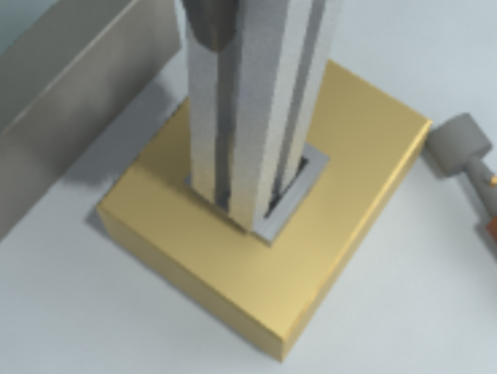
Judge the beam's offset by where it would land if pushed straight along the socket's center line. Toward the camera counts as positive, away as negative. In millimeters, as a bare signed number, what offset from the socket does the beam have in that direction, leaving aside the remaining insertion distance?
4

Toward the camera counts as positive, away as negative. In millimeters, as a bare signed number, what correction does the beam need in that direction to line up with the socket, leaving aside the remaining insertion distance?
-4

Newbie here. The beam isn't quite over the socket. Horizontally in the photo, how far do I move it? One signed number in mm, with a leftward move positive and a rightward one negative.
-4 mm

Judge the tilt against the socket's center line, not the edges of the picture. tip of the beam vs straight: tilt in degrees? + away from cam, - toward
+2.1°

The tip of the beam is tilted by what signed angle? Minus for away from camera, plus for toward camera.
-2.1°

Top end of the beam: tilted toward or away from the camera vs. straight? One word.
toward

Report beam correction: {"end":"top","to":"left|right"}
{"end":"top","to":"left"}

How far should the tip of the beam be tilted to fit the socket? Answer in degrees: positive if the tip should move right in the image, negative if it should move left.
+3.2°
